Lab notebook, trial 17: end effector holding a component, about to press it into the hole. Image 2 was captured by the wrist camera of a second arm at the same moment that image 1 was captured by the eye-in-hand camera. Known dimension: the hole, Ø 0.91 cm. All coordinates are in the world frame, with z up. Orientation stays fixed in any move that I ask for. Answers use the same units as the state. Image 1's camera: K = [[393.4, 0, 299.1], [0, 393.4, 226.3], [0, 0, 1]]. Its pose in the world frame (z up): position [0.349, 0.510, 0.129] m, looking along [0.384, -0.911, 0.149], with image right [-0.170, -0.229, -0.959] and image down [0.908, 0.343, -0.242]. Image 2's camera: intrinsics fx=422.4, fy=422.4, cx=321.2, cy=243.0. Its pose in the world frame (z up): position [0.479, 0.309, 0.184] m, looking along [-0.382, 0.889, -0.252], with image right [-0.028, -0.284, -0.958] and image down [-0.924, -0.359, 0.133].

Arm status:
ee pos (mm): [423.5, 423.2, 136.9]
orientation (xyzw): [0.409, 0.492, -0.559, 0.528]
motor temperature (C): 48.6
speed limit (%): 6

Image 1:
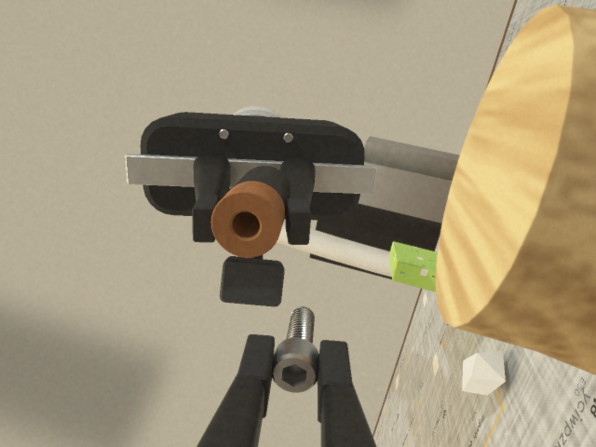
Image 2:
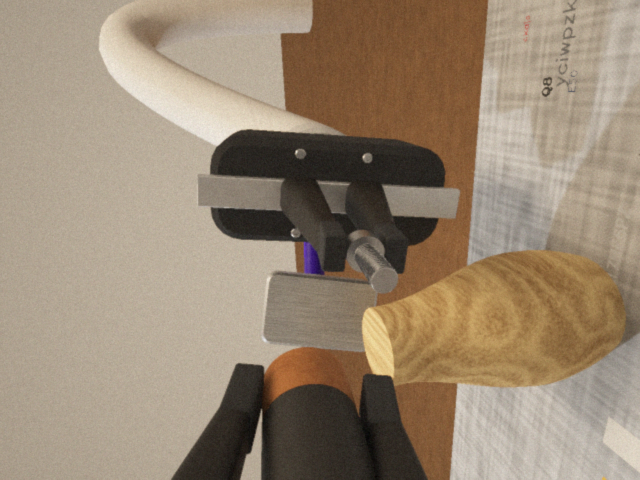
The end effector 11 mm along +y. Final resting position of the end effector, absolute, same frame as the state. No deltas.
[423.5, 434.2, 136.9]

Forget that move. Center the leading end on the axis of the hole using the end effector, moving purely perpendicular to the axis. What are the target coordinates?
[398.9, 425.6, 160.4]
